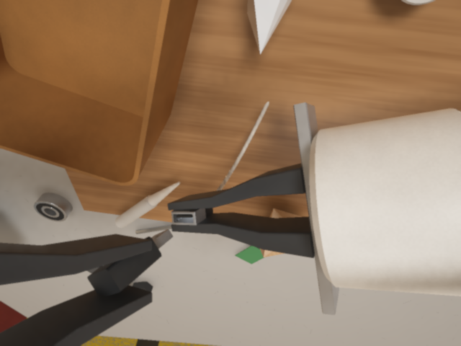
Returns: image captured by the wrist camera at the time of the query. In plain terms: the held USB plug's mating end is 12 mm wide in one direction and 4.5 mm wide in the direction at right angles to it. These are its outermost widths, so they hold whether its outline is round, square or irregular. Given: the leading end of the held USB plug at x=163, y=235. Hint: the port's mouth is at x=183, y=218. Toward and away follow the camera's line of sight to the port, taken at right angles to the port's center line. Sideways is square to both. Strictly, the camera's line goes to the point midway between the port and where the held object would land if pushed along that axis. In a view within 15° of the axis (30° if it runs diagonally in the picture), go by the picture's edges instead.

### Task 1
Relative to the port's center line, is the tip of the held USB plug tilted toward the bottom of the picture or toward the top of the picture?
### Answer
Up
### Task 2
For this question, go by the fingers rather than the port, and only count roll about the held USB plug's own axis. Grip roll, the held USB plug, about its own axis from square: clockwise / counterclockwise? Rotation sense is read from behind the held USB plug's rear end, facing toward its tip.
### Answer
Counterclockwise
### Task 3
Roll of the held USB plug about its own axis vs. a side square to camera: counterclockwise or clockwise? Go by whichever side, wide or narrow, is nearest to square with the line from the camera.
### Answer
Clockwise
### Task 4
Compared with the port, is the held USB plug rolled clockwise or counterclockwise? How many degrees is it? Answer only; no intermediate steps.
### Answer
24° counterclockwise
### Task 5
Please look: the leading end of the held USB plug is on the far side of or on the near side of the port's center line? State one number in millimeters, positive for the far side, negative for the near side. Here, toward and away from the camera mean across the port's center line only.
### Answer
-0.5
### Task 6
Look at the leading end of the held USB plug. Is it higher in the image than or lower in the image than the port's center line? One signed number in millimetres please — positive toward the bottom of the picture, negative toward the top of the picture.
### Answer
+2.4
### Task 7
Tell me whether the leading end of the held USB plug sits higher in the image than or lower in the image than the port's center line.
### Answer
Lower
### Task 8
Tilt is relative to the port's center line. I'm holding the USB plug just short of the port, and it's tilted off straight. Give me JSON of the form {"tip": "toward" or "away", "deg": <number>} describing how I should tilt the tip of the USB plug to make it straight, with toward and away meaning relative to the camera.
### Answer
{"tip": "away", "deg": 14}
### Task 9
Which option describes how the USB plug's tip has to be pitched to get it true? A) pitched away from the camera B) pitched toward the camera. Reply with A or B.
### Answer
A
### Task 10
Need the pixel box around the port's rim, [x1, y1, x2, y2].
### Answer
[172, 214, 193, 223]
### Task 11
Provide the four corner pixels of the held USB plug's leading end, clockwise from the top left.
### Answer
x=154, y=235, x=168, y=228, x=173, y=236, x=159, y=242
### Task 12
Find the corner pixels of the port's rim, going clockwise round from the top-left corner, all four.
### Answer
x=172, y=214, x=192, y=214, x=193, y=223, x=173, y=222
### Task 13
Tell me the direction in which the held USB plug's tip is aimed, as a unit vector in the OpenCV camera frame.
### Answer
[0.46, -0.32, 0.83]
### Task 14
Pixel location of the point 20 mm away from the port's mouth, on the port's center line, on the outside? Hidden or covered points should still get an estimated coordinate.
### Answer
x=162, y=230
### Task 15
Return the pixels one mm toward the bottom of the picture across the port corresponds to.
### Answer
1.8
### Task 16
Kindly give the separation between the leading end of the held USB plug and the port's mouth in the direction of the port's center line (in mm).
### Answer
21.8
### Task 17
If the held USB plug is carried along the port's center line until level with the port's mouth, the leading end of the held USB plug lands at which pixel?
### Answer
x=186, y=221
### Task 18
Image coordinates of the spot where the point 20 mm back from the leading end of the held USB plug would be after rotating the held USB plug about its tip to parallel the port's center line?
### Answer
x=136, y=252
